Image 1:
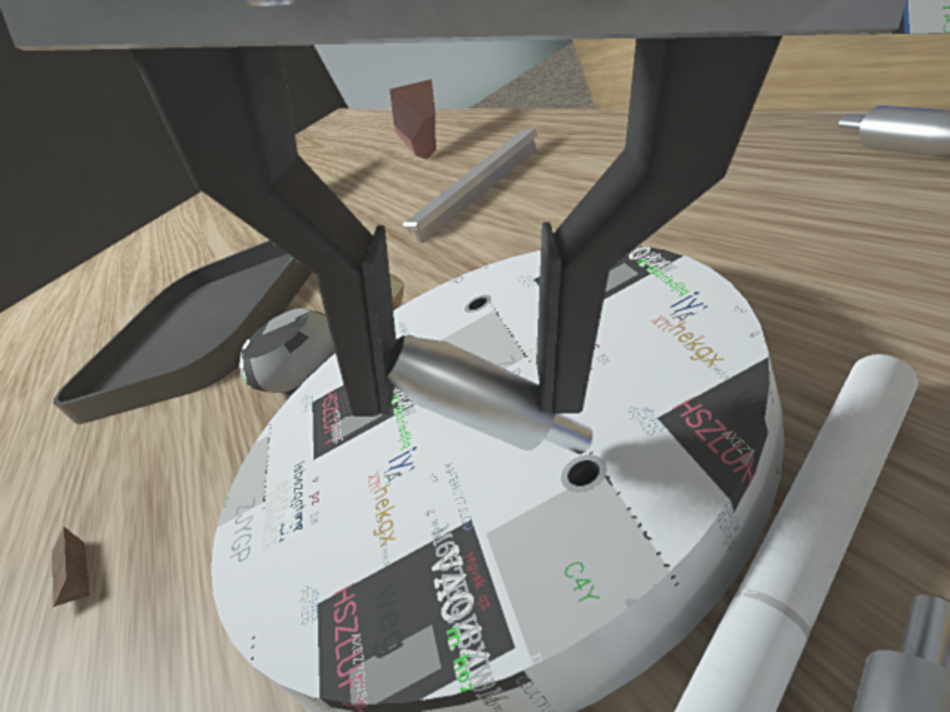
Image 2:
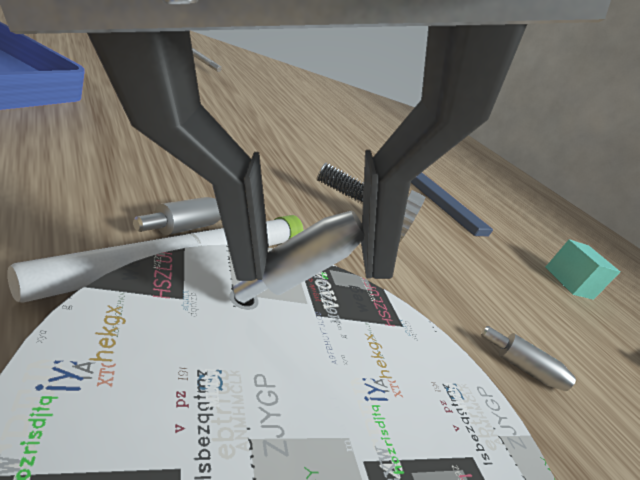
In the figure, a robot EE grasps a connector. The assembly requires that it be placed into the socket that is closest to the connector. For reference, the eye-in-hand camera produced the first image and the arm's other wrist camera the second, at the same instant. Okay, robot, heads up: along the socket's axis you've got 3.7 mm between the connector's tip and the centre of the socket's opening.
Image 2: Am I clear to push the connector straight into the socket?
No. Swing the connector's top 33 degrees left and 7 degrees to the near side, pivoting on its leading end. Move the connector 2.1 mm right and 3.7 mm to the far side. Then guide it straight in.
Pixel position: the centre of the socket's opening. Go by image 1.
(583, 473)
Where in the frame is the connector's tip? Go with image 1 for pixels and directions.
(586, 441)
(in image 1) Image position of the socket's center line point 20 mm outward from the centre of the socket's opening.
(543, 394)
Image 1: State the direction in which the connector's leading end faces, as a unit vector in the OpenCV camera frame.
[0.85, 0.40, 0.33]
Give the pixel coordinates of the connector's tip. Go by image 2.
(237, 294)
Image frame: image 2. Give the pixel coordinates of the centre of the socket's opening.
(244, 299)
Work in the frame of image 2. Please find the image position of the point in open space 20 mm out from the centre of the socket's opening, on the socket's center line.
(267, 244)
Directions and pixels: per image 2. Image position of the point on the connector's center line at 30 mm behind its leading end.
(329, 240)
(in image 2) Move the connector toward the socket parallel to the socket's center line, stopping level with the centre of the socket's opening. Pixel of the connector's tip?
(233, 304)
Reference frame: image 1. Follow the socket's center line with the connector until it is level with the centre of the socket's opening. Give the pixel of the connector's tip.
(593, 455)
